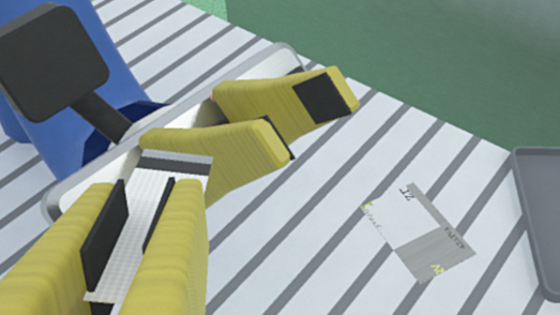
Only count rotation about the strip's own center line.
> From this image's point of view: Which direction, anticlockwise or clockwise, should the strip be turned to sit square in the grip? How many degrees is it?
10 degrees anticlockwise
